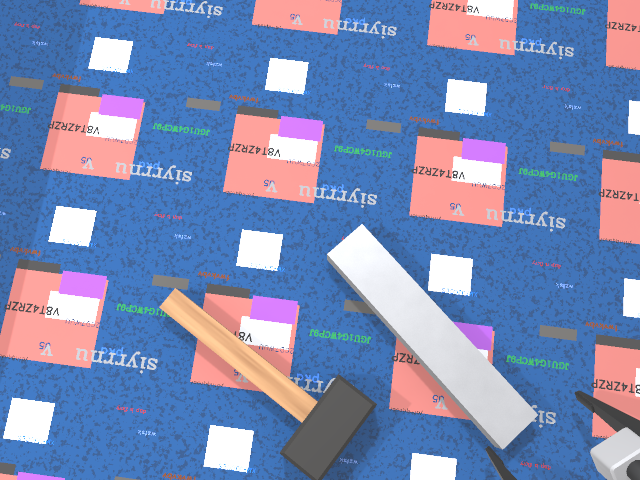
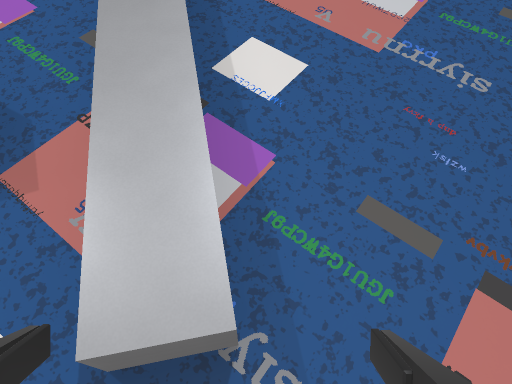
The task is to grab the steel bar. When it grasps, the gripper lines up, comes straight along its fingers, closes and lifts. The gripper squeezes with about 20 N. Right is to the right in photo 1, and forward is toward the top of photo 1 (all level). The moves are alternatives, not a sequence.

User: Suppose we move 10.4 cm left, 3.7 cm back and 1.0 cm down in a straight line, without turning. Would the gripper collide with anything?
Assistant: Yes.

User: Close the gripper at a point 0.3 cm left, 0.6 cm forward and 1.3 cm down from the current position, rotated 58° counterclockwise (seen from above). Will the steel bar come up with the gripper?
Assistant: No

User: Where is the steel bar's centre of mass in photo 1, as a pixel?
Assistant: [427, 333]

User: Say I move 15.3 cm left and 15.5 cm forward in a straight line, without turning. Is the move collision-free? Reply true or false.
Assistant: true

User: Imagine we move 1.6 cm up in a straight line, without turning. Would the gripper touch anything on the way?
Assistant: No.
